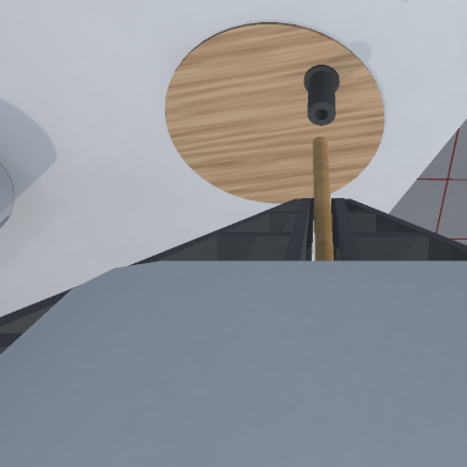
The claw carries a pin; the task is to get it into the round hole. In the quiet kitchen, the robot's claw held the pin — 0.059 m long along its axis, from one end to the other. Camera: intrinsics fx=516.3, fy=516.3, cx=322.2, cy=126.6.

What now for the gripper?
Move the pin 0.001 m right and 0.010 m farther from the camera. Then push it straight in.
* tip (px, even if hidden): (319, 141)
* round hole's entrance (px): (321, 114)
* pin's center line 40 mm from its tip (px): (323, 235)
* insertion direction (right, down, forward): [0.00, -0.59, 0.81]
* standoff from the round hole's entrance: 0.030 m
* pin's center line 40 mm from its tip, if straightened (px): (319, 235)
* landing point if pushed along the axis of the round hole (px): (320, 91)
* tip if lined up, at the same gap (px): (321, 165)
